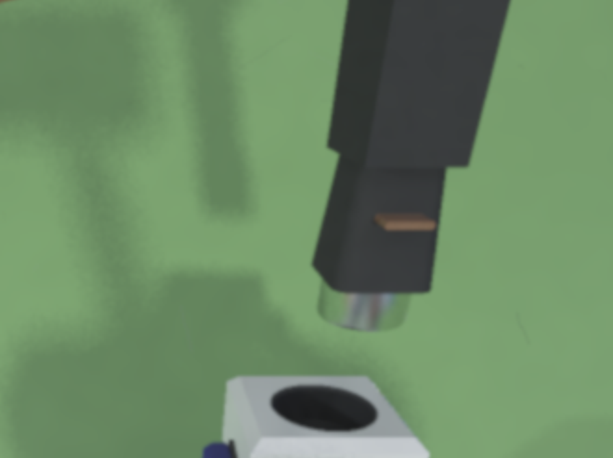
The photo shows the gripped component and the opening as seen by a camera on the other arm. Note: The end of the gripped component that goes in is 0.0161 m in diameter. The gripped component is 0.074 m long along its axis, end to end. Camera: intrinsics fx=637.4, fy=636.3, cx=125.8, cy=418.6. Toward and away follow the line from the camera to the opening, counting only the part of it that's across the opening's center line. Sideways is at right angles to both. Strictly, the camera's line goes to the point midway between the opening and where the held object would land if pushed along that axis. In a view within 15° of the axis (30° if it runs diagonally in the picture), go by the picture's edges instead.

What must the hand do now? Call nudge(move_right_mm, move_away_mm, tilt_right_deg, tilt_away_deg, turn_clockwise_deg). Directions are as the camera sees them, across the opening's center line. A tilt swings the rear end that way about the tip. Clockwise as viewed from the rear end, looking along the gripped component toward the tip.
nudge(-3.8, -9.0, 0, 2, 0)
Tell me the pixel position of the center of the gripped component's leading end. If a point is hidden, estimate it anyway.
[360, 315]
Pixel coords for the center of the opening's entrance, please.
[323, 406]
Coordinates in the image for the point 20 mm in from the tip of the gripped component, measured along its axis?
[381, 205]
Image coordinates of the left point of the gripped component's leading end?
[318, 310]
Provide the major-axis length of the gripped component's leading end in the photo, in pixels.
86
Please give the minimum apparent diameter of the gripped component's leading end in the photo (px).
29
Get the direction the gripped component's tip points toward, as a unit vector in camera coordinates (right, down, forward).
[0.00, 0.86, 0.51]
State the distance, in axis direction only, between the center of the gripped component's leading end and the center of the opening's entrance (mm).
15.5
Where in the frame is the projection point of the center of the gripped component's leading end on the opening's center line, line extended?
[335, 329]
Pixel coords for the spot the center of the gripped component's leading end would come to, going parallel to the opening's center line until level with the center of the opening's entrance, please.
[346, 390]
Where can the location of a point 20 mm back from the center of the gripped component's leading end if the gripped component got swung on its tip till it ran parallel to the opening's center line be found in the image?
[380, 204]
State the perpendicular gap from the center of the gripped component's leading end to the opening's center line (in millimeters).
9.7
